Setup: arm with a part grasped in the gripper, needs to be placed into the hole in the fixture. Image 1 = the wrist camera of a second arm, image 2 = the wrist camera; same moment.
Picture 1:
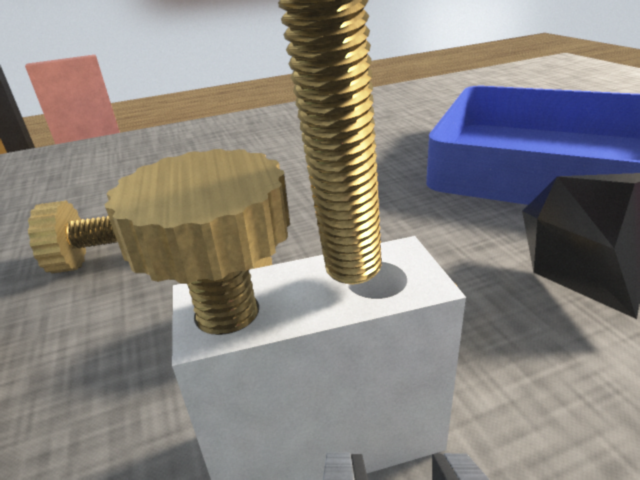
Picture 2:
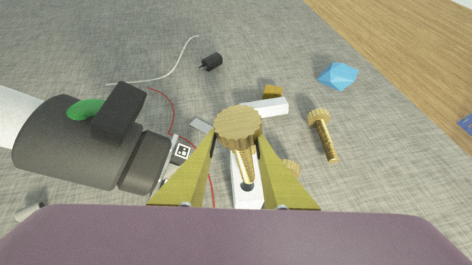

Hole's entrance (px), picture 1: (376, 279)
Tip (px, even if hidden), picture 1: (353, 264)
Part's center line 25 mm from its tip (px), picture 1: (344, 191)
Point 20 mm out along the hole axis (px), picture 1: (375, 216)
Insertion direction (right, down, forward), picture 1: [0.07, 0.84, 0.54]
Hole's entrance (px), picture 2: (247, 184)
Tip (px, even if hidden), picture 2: (248, 177)
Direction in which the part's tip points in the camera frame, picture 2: [0.15, 0.65, 0.74]
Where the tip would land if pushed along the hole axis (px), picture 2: (248, 179)
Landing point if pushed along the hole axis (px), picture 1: (353, 278)
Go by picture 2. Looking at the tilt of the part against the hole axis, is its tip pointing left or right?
Right
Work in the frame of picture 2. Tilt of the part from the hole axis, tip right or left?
Right
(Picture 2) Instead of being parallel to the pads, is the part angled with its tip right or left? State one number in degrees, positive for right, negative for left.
+10
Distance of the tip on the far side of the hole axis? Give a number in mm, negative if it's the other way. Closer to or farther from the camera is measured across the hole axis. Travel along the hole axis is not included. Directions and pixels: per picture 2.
+6.1
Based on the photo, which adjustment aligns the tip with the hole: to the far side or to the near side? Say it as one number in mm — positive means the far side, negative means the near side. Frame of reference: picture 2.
-6.1
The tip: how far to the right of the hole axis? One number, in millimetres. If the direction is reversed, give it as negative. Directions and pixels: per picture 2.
+0.2
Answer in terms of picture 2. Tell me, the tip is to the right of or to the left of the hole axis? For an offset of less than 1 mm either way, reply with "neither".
neither
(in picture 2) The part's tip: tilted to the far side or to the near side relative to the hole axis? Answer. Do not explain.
Near side
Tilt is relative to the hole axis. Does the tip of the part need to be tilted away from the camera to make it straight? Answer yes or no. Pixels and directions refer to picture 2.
yes
